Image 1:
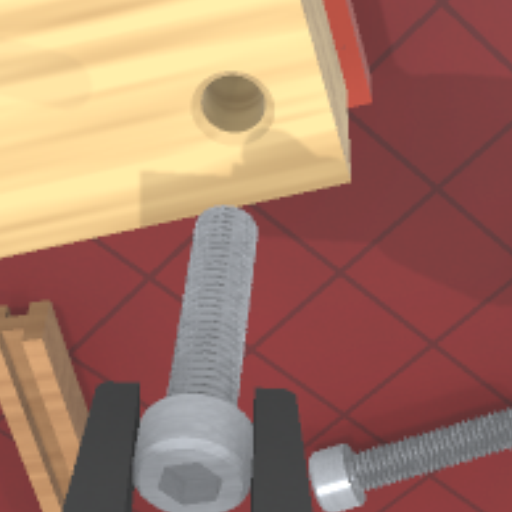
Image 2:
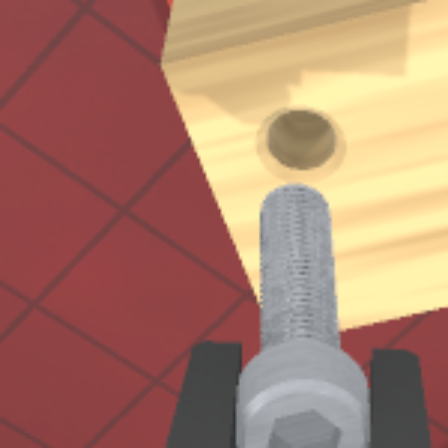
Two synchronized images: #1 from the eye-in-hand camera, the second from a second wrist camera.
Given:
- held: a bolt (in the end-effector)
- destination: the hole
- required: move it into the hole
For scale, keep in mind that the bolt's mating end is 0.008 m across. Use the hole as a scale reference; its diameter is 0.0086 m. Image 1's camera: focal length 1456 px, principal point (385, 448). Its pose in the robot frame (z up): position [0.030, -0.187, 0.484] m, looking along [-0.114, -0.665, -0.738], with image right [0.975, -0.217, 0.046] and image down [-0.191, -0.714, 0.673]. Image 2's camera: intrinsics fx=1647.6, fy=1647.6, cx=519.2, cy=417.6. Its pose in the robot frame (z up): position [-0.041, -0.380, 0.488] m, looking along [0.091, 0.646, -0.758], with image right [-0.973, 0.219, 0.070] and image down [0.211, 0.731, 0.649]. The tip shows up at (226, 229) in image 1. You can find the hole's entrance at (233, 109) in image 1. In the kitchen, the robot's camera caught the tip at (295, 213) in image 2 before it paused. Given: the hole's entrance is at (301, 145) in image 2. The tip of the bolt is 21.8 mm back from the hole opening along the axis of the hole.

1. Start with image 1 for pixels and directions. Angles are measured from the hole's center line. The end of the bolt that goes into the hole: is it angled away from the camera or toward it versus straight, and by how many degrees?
Toward the camera, 5°
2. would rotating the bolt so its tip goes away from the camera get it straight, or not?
yes
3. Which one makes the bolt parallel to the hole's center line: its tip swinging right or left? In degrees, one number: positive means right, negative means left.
-3
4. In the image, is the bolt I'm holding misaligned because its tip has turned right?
Yes
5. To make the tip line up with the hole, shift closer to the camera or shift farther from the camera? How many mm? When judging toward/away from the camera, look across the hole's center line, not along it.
closer, 4.5 mm
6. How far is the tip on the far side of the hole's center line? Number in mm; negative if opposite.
4.5
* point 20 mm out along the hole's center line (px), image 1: (227, 190)
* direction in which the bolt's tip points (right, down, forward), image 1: [0.01, -0.73, 0.68]
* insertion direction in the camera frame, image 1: [-0.05, -0.67, 0.74]
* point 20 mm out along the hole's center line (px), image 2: (295, 237)
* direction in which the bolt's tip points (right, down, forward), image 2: [-0.13, -0.58, 0.80]
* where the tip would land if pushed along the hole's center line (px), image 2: (301, 113)
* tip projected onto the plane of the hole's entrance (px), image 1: (232, 138)
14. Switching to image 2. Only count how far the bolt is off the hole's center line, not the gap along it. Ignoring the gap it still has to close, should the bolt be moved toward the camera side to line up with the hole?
No
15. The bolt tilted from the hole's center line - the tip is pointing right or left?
left
